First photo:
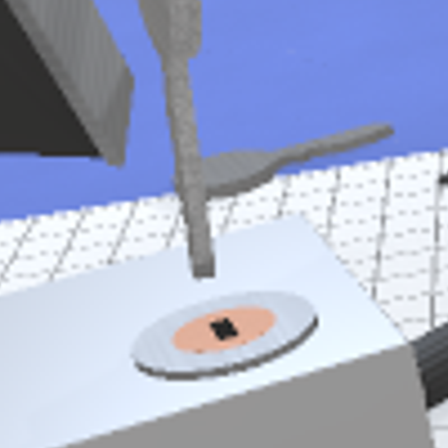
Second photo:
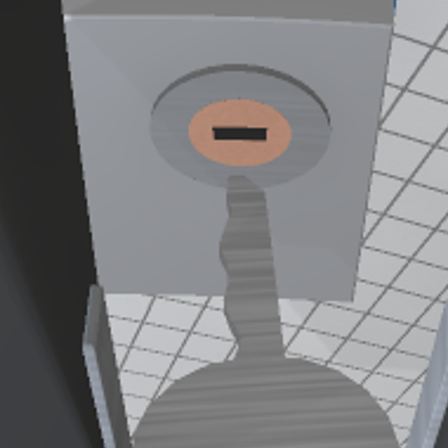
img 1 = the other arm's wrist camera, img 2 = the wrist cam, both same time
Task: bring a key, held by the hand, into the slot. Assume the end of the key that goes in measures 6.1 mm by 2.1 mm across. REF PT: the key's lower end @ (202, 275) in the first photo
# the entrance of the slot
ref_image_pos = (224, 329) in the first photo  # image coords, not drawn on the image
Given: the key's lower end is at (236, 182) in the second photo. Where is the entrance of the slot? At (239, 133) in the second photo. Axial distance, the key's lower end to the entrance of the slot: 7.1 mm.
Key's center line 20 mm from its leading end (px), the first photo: (179, 109)
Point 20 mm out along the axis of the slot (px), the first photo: (179, 166)
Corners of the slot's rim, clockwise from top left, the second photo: (212, 126), (267, 127), (266, 141), (213, 139)
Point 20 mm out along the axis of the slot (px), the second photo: (230, 268)
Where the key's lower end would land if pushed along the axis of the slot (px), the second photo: (239, 137)
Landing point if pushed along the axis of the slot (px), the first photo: (218, 331)

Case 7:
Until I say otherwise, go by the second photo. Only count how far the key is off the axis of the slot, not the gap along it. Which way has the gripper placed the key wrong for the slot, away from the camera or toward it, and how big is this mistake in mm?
Away from the camera, 0.7 mm.

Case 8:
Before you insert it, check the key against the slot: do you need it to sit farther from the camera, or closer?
Closer

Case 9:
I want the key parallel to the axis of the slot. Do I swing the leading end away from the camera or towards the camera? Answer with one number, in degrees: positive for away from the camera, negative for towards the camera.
-6.1

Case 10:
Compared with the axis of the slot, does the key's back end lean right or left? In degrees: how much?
6.8 degrees right

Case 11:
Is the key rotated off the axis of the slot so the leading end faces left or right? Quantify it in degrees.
6.8 degrees left

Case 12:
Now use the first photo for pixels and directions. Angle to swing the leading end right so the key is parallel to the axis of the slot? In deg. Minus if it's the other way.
6.4

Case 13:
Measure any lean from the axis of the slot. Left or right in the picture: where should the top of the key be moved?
Left
